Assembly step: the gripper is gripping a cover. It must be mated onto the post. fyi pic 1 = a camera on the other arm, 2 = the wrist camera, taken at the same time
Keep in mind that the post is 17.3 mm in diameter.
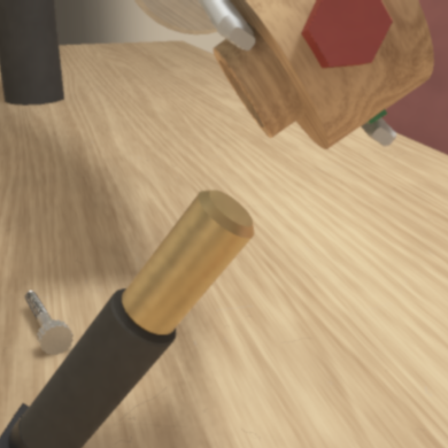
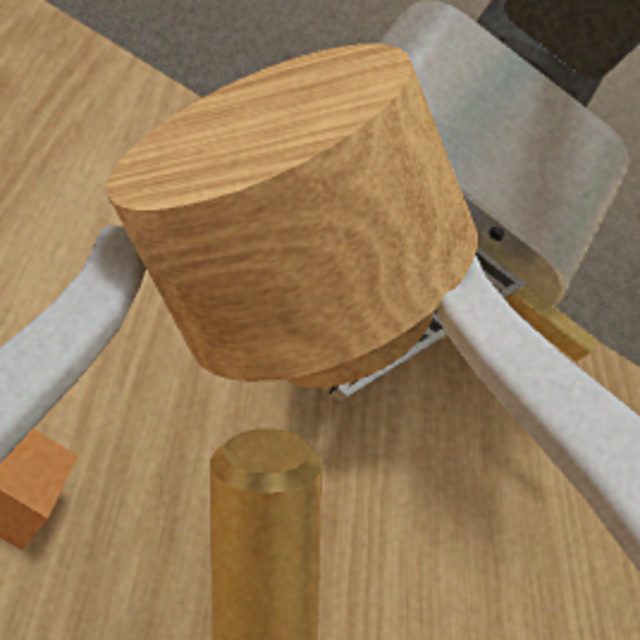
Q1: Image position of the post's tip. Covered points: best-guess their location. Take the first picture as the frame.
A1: [231, 207]
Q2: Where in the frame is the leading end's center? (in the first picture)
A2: [241, 94]
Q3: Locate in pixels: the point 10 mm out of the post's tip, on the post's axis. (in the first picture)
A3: [256, 176]
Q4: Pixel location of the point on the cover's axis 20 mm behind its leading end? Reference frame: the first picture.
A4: [316, 40]
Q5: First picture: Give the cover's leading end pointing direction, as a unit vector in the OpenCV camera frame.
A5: [-0.82, 0.55, 0.15]
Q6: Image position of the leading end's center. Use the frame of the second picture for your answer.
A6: [354, 334]
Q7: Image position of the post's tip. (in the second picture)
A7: [266, 450]
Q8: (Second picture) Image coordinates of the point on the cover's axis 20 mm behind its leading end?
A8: [299, 215]
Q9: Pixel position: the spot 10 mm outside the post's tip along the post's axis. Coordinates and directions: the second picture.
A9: [267, 391]
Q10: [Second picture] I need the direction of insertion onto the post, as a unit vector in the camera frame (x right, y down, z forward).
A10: [-0.02, 0.95, 0.31]
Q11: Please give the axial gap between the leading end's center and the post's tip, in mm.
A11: 23
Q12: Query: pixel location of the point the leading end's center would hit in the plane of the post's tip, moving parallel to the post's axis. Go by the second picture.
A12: [349, 476]
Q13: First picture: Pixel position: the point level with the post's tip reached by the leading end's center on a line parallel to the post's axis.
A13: [185, 171]
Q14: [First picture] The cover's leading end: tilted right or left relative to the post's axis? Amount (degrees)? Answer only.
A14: 17.5° left
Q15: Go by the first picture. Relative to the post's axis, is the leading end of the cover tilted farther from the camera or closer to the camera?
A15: closer
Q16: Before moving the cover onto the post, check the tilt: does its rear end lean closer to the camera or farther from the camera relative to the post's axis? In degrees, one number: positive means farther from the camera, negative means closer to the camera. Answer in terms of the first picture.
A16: 17.2
